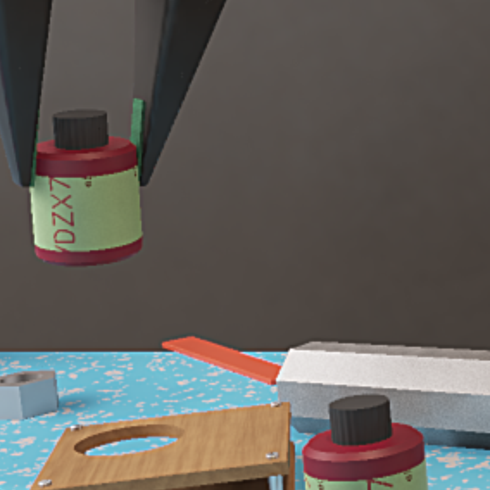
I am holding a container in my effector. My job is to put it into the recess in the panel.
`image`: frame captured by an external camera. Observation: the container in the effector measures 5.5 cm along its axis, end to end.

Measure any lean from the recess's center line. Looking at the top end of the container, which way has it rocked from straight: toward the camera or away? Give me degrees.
Toward the camera, 7°

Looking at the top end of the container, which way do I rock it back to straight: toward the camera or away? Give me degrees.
Away from the camera, 7°

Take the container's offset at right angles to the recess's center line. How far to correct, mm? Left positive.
-7 mm

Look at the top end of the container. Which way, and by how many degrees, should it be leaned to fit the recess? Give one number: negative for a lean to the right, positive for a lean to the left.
+2°

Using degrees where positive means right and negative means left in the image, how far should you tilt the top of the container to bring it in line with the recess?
-2°

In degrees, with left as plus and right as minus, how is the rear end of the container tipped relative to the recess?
-2°
